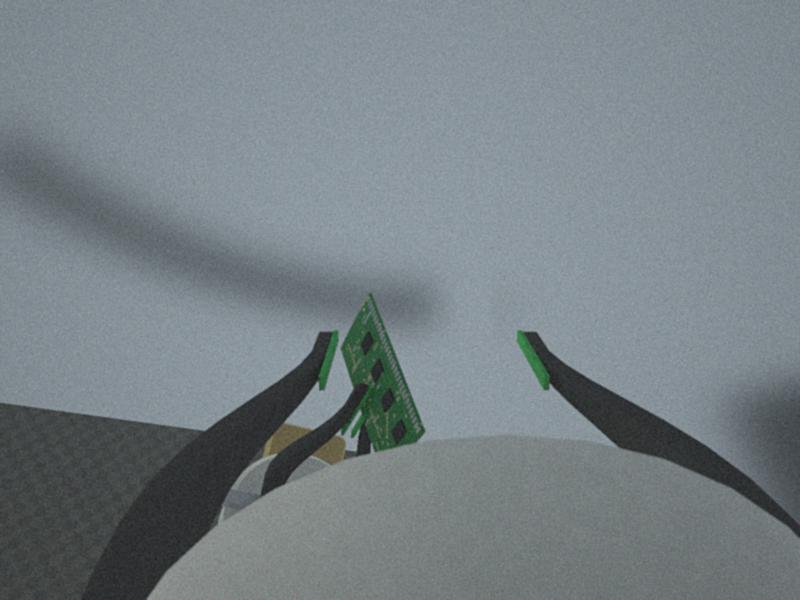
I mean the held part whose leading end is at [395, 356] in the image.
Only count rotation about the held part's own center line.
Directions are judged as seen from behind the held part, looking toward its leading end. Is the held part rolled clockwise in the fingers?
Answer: yes

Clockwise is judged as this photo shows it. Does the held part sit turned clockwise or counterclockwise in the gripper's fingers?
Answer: counterclockwise

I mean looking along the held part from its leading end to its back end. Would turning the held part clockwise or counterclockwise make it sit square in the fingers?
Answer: clockwise

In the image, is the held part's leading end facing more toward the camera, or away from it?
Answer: toward
